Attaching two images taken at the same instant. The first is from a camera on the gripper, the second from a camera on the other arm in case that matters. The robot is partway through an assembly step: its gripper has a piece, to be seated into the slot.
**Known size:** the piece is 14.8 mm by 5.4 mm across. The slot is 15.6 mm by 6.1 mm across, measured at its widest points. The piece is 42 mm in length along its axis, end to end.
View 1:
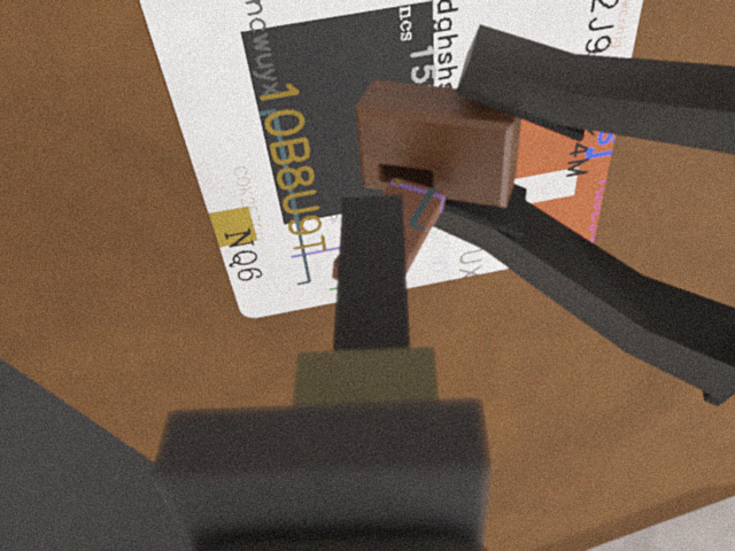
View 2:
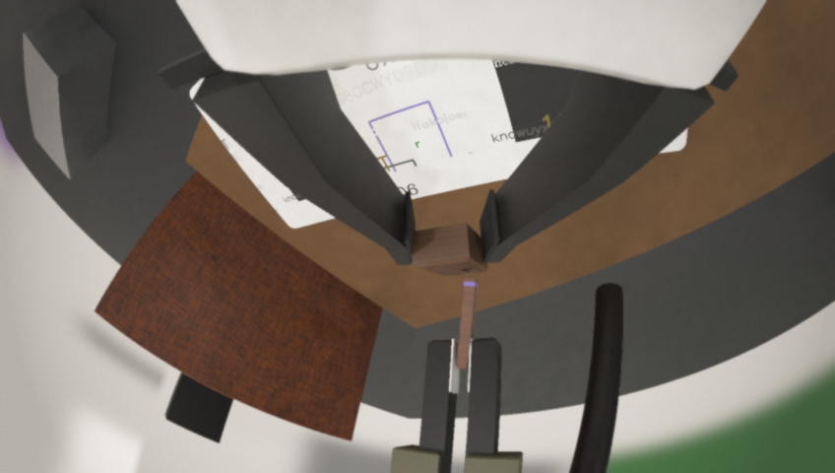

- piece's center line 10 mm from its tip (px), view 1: (406, 210)
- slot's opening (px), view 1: (405, 176)

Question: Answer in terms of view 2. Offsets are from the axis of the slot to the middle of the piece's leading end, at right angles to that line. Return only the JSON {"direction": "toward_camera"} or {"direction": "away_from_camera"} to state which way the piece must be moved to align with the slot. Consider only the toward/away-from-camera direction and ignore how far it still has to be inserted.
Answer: {"direction": "away_from_camera"}

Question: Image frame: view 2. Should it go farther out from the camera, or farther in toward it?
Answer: Farther out from the camera, 5.1 mm.

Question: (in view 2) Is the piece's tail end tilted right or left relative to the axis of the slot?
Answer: left

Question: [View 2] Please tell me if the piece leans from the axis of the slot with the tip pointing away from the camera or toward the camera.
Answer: toward
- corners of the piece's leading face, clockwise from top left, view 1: (393, 176), (446, 191), (443, 209), (390, 194)
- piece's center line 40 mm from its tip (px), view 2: (463, 361)

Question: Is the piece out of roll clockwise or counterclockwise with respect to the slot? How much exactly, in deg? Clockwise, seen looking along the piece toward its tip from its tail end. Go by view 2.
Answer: clockwise, 8 deg
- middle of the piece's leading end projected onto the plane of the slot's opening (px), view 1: (422, 183)
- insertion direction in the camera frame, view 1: [0.33, -0.66, 0.67]
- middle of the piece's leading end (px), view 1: (418, 192)
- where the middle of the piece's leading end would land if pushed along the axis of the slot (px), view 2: (470, 268)
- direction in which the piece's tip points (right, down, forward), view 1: [0.34, -0.55, 0.76]
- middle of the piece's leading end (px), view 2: (471, 278)
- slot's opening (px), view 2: (470, 270)
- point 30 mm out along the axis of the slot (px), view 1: (368, 246)
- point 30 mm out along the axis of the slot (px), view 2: (474, 331)

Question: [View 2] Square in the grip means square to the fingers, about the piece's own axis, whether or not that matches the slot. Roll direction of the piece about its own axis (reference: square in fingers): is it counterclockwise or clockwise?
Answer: clockwise
